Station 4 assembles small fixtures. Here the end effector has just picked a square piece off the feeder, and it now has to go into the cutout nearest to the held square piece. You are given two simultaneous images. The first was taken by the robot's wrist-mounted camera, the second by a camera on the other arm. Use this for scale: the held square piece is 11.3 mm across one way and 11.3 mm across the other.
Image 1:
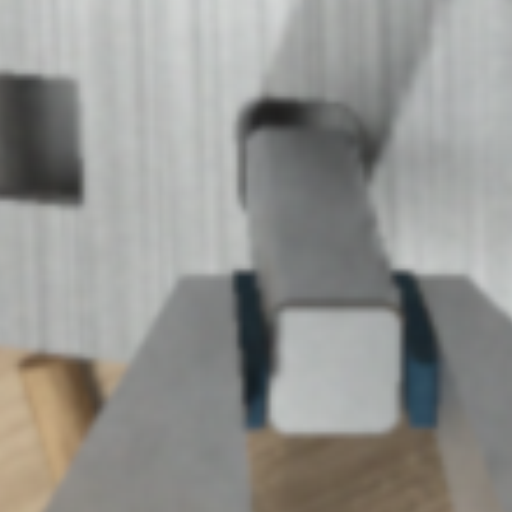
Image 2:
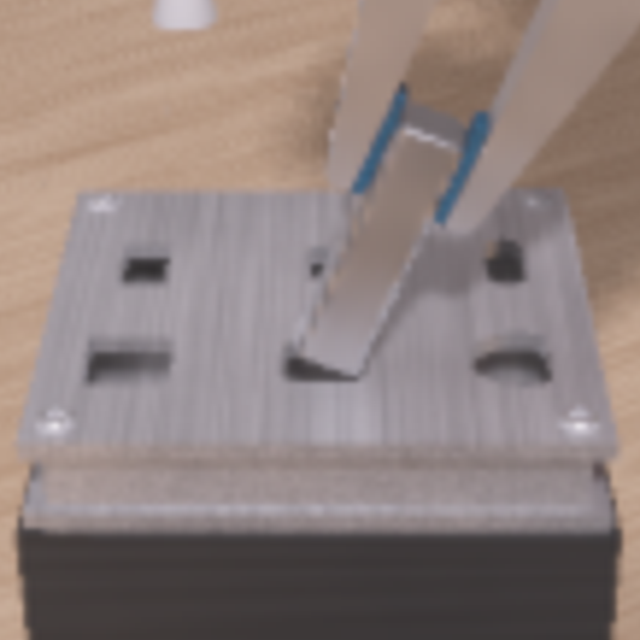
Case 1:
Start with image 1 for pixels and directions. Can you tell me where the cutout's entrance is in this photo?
[300, 165]
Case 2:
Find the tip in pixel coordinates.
[301, 179]
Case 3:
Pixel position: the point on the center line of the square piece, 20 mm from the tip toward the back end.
[314, 254]
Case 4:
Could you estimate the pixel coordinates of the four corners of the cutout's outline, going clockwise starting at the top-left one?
[240, 99], [359, 109], [362, 231], [244, 218]
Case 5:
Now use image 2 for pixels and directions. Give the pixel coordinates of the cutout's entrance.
[323, 359]
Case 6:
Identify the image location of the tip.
[327, 350]
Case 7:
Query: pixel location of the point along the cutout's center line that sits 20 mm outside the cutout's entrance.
[322, 253]
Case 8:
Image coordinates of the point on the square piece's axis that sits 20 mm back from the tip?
[373, 251]
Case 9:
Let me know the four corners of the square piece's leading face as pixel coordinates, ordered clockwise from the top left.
[299, 324], [357, 344], [355, 377], [296, 356]
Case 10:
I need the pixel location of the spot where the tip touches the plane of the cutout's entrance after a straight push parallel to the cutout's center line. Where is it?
[327, 361]
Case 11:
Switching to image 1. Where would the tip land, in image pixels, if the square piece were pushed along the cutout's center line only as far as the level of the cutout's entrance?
[307, 172]
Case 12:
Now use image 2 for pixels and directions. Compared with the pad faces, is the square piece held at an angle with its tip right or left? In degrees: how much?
0°
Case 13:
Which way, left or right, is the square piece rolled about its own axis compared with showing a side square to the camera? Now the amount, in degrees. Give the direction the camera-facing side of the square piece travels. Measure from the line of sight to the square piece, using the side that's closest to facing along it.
Hard to tell from this view: probably between 23° left and 15° right. A closer look or another angle would help.
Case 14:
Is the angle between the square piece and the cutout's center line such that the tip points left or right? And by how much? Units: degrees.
22° left
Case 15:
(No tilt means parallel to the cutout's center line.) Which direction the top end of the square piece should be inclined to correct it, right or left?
It should be inclined to the left.
